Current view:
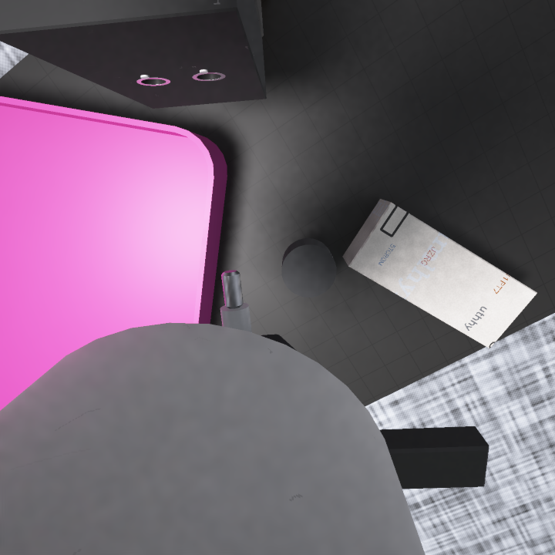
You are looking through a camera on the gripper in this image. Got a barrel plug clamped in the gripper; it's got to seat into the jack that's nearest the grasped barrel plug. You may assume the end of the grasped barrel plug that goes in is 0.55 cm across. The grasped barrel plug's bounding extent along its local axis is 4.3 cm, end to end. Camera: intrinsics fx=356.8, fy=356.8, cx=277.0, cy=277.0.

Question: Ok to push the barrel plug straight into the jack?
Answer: Not yet. Swing the barrel plug's rear end 5 deg farther from the camera, pivoting on its tip. Move the barrel plug 0.8 mm farther from the camera. Then push it straight in.
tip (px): [230, 271]
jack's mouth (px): [209, 76]
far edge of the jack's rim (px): [209, 79]
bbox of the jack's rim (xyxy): [196, 73, 221, 79]
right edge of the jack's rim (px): [221, 76]
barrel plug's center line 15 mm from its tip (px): [236, 319]
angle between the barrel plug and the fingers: 85 deg
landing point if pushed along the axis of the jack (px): [207, 76]
